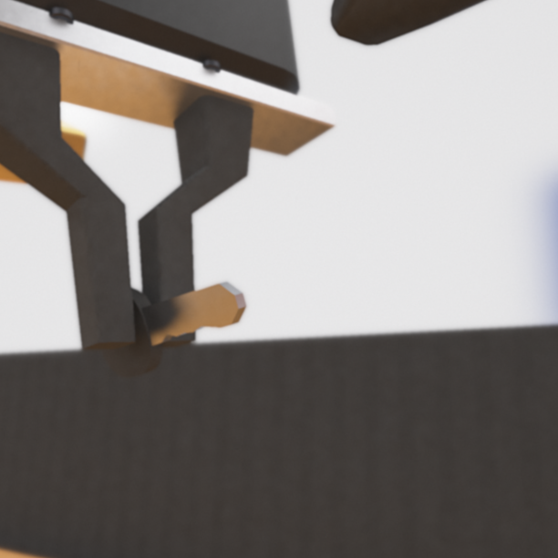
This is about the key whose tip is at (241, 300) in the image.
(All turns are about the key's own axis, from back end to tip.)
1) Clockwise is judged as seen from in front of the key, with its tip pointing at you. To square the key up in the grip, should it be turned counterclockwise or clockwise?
clockwise
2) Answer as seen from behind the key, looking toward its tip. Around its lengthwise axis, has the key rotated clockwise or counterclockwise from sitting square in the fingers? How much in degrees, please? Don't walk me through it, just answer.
14.8° clockwise
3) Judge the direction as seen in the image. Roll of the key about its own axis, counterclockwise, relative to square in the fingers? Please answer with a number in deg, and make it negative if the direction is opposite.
14.8
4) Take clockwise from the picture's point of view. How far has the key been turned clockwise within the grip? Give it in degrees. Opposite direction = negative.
-14.8
